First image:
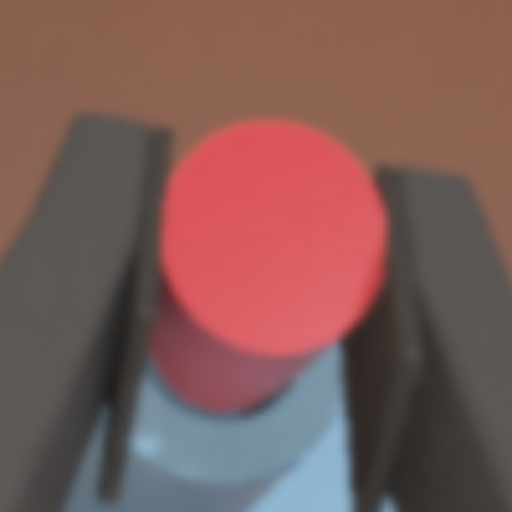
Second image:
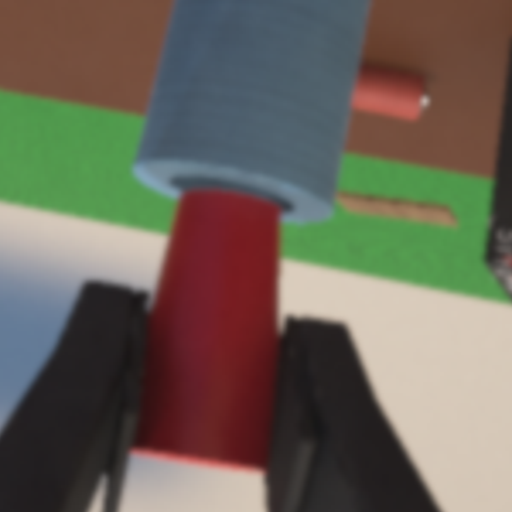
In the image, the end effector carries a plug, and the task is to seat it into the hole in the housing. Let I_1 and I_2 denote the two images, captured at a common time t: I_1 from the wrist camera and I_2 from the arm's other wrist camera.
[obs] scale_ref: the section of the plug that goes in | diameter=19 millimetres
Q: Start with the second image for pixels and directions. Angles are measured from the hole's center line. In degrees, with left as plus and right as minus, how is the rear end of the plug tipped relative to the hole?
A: -4.0°
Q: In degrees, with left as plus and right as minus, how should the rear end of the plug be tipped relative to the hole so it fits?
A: +4.0°
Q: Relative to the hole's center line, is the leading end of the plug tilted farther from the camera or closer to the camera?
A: Farther
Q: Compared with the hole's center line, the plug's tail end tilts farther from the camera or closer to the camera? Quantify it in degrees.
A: 3.1° closer
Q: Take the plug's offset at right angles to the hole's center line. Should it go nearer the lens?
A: No
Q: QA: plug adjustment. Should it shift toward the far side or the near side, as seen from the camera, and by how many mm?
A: Far side, 1.3 mm
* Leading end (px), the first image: (222, 332)
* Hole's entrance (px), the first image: (220, 324)
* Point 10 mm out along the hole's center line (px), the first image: (240, 295)
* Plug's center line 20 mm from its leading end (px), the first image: (249, 281)
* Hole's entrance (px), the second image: (231, 194)
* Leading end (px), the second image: (230, 204)
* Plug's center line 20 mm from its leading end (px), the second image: (211, 342)
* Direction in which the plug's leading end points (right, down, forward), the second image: [0.14, -0.90, 0.41]
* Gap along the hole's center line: 0.18 cm
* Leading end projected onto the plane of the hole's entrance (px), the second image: (232, 193)
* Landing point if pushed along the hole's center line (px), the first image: (219, 336)
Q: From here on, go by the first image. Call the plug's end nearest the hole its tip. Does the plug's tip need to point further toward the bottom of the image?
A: Yes
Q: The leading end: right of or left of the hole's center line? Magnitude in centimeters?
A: 0.02 cm left
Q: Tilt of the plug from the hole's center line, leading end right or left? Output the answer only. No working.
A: Right
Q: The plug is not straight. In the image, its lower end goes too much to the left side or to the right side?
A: right
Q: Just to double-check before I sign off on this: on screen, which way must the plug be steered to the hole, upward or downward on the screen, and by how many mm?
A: Upward, 1.3 mm
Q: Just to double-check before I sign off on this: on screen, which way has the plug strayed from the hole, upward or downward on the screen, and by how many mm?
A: Downward, 1.3 mm
